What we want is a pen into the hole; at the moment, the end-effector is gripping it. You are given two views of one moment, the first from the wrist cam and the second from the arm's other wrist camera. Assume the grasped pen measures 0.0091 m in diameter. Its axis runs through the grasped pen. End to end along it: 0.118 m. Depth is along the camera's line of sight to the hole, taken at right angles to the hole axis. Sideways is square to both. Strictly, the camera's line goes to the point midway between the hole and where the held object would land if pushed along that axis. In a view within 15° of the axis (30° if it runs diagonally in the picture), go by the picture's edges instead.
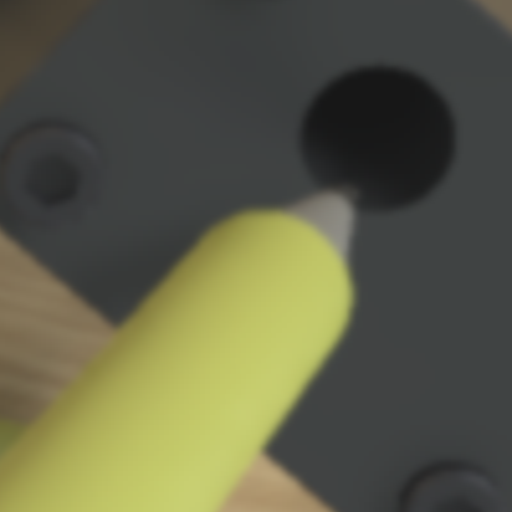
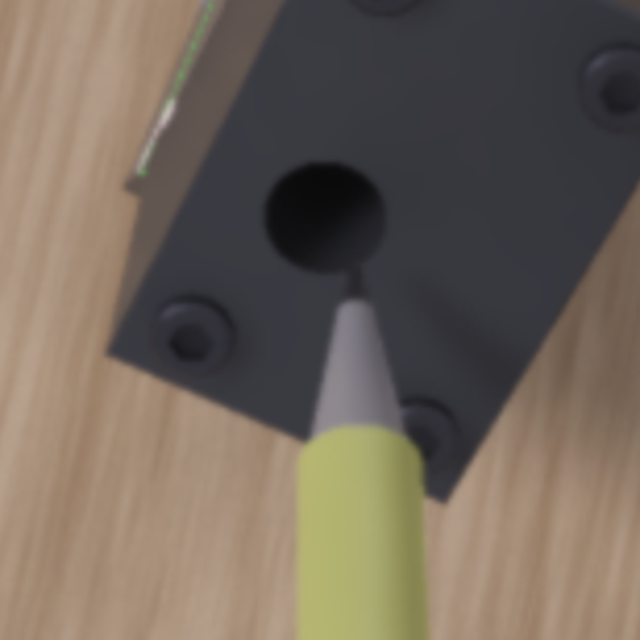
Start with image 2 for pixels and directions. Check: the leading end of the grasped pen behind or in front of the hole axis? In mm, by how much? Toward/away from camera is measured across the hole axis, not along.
Behind, 2 mm
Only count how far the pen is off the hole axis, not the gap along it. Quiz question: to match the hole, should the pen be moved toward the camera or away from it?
Toward it
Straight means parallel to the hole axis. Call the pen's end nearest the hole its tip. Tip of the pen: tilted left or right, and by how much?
Left by 3°
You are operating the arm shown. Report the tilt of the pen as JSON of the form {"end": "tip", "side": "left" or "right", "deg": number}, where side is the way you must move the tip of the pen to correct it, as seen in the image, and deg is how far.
{"end": "tip", "side": "right", "deg": 3}
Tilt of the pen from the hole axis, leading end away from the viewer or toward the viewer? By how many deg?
Toward, 17 degrees
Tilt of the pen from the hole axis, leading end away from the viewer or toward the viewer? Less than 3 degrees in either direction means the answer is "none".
Toward
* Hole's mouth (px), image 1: x=377, y=139
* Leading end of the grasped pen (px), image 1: x=347, y=191
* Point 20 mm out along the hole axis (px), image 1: x=416, y=243
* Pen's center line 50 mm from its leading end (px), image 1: x=131, y=461
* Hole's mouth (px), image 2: x=325, y=218
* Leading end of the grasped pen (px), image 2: x=354, y=265
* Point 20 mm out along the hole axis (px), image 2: x=316, y=333
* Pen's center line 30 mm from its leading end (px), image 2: x=361, y=557
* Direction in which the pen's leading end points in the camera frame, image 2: [-0.04, -0.74, 0.67]
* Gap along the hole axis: 5 mm
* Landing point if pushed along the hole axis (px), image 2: x=356, y=238
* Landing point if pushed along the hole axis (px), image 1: x=340, y=167
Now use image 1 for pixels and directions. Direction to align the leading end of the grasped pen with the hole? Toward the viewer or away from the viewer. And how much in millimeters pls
Toward, 1 mm
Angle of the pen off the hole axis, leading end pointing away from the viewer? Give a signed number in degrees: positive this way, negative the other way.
8
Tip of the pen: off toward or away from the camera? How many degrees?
Away, 8°
